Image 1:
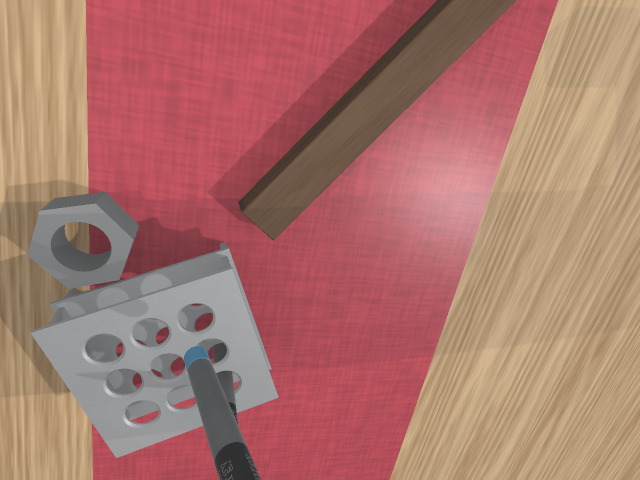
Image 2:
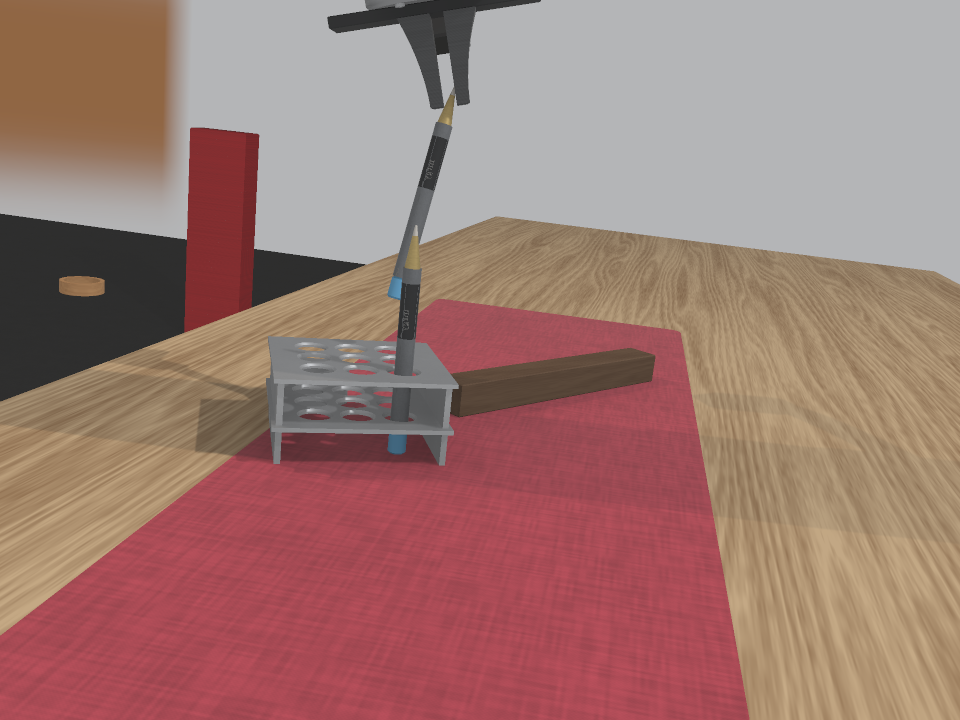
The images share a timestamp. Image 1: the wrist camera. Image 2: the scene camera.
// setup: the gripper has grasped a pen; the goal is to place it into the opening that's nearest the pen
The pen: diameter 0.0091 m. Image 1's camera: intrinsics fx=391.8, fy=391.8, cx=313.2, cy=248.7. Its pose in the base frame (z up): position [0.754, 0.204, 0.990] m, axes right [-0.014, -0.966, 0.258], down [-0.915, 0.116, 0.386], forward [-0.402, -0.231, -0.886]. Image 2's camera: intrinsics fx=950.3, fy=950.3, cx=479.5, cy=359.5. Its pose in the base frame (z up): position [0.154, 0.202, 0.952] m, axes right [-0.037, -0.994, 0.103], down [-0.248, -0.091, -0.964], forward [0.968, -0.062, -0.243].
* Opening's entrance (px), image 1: (196, 319)
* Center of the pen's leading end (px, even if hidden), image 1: (195, 355)
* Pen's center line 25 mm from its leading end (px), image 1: (207, 388)
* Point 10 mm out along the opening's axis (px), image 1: (195, 331)
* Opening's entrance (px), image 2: (390, 349)
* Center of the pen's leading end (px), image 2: (394, 298)
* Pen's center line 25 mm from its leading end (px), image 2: (407, 253)
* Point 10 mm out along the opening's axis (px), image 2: (392, 331)
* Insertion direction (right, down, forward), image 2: [-0.10, 0.96, 0.24]
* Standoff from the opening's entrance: 28 mm
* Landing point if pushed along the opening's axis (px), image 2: (390, 349)
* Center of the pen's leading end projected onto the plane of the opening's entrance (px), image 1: (195, 317)
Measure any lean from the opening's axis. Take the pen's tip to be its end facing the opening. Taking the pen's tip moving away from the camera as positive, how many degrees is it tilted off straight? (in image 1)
10°
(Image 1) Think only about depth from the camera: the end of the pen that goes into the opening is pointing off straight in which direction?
Away from the camera
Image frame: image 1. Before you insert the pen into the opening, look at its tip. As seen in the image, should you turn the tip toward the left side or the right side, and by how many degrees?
The right side, 9 degrees
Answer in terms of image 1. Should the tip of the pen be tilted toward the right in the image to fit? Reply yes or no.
yes
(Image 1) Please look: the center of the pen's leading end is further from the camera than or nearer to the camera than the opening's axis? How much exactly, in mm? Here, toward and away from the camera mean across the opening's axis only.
Nearer, 1 mm
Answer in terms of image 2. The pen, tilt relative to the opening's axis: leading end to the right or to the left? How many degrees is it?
Left, 11°
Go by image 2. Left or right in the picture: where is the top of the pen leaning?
Right
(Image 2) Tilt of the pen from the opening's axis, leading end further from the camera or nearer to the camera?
Nearer
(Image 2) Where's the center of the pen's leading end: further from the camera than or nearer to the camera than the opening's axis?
Further
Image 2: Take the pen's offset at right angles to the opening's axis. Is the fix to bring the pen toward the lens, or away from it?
Toward the lens, 1 mm.
